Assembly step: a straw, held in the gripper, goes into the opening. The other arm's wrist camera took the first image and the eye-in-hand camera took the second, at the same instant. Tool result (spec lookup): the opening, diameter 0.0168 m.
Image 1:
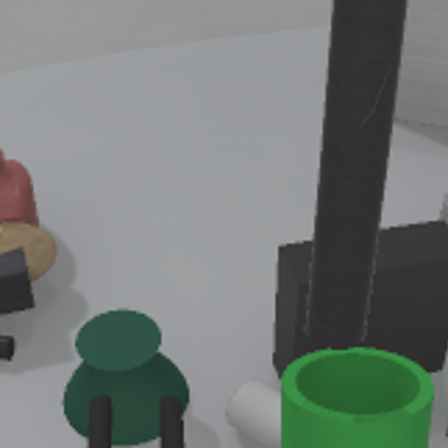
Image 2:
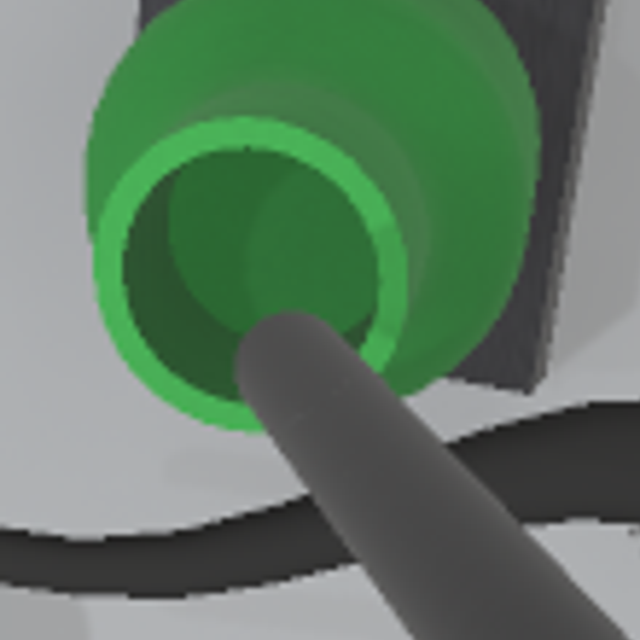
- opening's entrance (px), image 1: [358, 382]
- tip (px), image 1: [335, 331]
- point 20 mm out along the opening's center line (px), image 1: [365, 240]
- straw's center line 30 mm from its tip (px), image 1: [359, 106]
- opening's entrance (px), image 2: [251, 277]
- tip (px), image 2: [293, 370]
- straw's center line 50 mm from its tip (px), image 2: [397, 496]
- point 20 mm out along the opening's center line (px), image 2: [225, 315]
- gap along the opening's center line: 9.6 mm
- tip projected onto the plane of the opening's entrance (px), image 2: [303, 350]
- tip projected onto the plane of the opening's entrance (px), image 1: [332, 398]

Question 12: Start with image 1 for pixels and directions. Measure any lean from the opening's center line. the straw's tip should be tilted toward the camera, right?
yes

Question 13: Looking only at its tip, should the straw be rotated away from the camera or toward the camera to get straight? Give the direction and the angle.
Toward the camera, 10°

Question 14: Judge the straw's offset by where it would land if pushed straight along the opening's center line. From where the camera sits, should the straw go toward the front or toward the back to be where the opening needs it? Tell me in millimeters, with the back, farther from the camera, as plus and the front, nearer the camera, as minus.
+4.7 mm

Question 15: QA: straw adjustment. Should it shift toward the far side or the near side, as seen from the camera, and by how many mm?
Far side, 4.7 mm

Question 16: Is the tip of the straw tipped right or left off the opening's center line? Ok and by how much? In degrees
left, 4°

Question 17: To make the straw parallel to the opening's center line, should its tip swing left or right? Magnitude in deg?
right, 4°

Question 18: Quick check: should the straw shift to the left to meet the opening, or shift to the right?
It should shift to the right.

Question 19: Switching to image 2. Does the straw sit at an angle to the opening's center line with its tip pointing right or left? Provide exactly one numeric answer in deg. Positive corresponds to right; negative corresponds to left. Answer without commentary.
-10

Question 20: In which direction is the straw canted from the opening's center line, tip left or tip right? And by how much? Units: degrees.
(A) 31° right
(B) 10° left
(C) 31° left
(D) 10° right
B
